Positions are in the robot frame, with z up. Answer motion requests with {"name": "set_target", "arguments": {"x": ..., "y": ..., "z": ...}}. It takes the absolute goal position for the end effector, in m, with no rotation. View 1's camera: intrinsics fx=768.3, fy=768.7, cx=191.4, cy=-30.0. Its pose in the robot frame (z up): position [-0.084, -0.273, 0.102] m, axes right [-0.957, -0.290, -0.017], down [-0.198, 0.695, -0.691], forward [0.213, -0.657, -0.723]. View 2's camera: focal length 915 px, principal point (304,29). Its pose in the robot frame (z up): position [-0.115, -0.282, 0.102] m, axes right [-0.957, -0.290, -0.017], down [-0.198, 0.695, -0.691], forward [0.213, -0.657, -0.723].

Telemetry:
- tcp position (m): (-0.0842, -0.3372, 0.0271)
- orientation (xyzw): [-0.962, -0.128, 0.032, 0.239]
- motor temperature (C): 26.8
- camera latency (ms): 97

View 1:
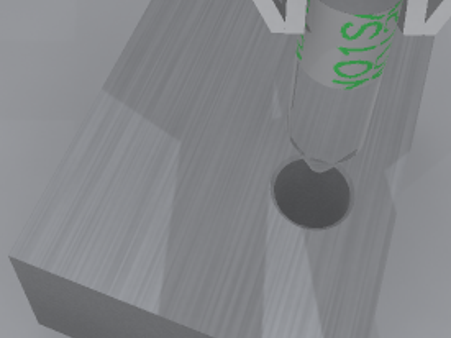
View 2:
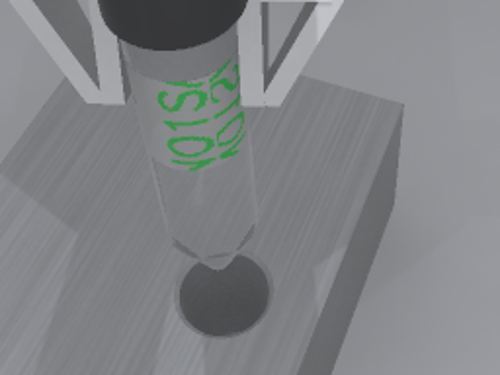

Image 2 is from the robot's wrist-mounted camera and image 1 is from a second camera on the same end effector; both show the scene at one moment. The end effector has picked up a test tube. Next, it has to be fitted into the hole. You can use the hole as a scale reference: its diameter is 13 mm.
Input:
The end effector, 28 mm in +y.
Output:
{"name": "set_target", "arguments": {"x": -0.0842, "y": -0.3092, "z": 0.0271}}
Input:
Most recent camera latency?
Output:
97 ms
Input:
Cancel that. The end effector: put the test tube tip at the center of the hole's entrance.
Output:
{"name": "set_target", "arguments": {"x": -0.0840, "y": -0.3375, "z": 0.0179}}
